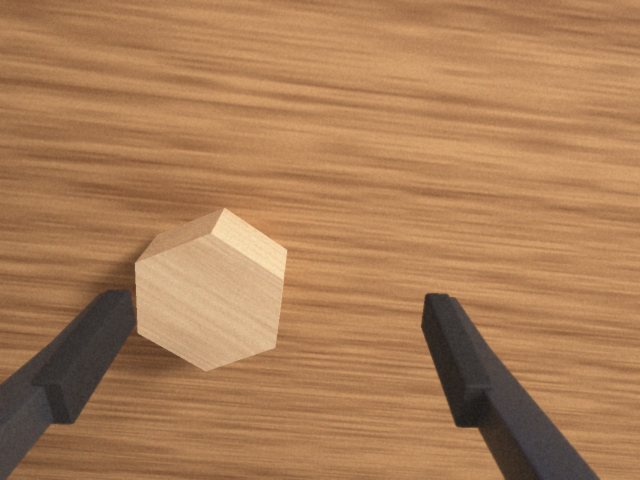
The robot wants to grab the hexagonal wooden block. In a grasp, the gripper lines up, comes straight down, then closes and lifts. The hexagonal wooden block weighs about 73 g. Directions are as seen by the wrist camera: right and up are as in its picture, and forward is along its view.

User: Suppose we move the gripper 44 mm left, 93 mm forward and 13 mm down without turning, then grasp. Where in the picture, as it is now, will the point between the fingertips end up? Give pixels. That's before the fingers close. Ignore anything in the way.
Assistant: [205, 307]

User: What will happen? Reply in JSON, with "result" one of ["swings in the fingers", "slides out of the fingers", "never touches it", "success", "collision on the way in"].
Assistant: {"result": "success"}
